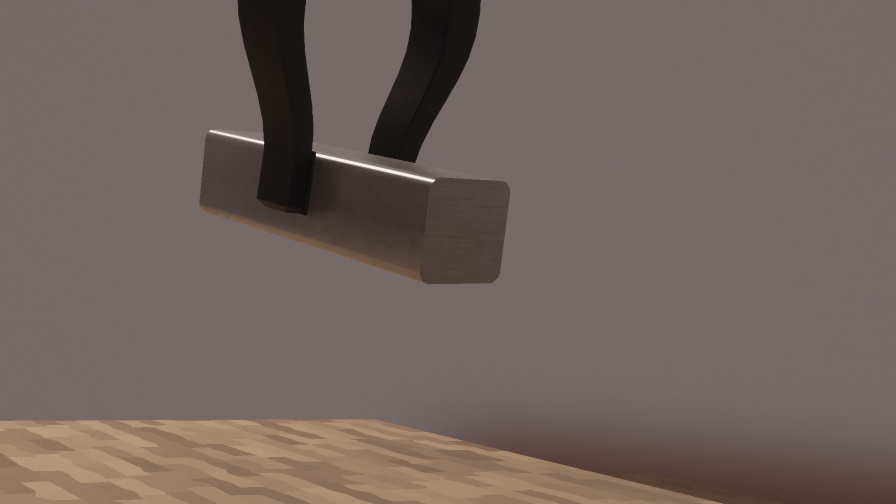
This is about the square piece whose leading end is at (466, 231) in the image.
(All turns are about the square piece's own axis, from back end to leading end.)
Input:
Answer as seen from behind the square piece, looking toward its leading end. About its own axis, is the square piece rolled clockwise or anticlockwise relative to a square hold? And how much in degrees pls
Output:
Clockwise, 3 degrees
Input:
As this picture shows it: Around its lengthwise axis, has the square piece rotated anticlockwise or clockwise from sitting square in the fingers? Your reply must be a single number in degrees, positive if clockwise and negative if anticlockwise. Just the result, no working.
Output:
-3
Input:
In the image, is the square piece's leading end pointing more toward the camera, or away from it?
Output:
Toward
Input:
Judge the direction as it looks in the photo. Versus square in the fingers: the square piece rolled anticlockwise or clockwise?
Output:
Anticlockwise
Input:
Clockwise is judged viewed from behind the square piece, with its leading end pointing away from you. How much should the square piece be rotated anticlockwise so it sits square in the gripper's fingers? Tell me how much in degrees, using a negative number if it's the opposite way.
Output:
3
